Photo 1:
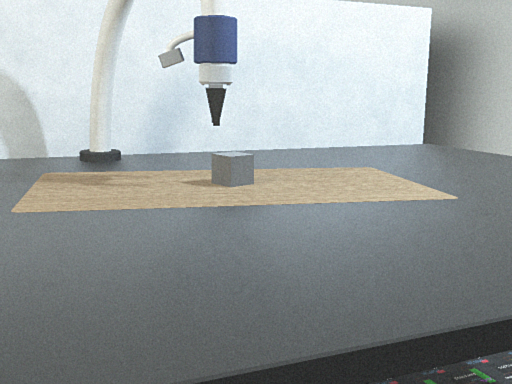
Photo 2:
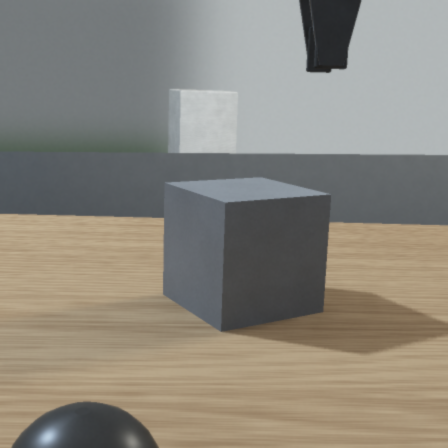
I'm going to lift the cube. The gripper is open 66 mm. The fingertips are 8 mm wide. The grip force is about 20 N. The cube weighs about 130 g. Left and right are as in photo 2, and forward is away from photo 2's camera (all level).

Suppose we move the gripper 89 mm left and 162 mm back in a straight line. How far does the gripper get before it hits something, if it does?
All the way
